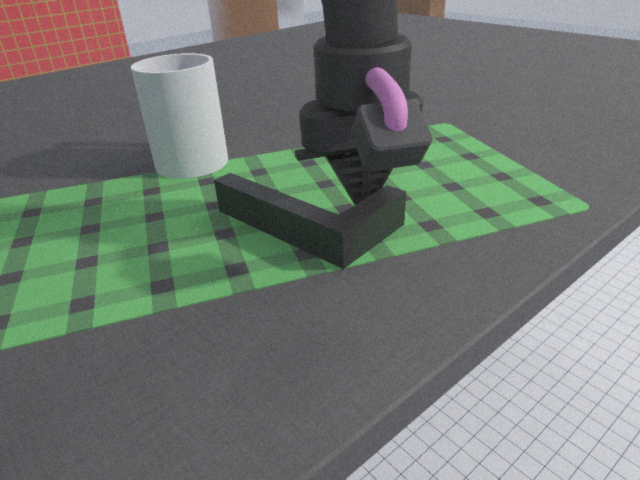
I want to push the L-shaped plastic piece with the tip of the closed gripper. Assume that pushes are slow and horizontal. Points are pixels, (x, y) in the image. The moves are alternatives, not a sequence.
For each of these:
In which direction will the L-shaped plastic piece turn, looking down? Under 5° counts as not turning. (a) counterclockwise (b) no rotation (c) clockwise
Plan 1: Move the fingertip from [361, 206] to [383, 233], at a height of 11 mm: c
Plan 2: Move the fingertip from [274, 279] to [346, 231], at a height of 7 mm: a
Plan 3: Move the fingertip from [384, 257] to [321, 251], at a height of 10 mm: c
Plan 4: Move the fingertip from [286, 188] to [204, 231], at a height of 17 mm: a
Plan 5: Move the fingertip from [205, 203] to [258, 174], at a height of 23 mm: c
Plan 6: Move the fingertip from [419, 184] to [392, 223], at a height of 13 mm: c
